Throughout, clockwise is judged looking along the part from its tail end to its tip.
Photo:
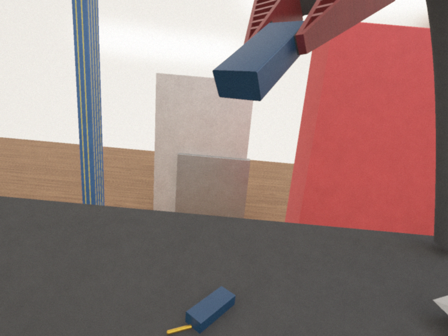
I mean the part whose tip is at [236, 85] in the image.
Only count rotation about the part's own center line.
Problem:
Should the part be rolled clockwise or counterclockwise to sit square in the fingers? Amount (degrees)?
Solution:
7° clockwise
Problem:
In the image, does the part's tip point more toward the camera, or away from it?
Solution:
toward
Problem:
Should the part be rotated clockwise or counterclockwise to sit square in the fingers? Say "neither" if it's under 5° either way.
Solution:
clockwise
